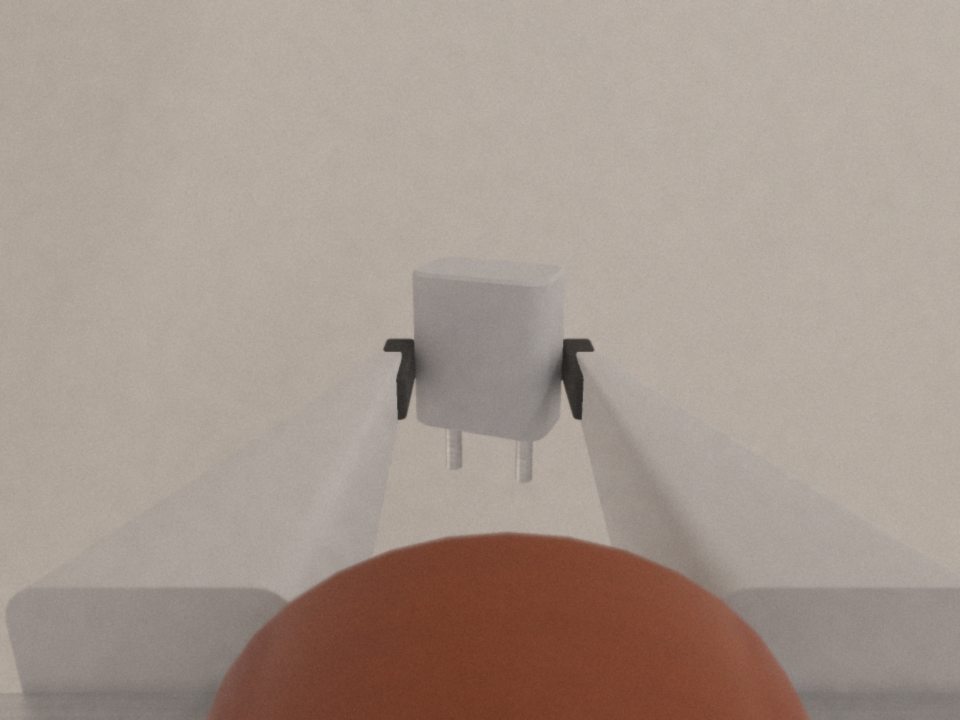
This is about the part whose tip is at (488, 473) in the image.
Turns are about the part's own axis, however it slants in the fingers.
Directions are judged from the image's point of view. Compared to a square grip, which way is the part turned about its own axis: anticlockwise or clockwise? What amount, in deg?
21° clockwise

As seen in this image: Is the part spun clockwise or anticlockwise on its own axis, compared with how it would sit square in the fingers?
clockwise

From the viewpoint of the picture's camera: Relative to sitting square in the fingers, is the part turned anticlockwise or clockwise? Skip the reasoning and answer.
clockwise

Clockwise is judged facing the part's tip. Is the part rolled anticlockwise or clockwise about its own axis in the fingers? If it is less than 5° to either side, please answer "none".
anticlockwise
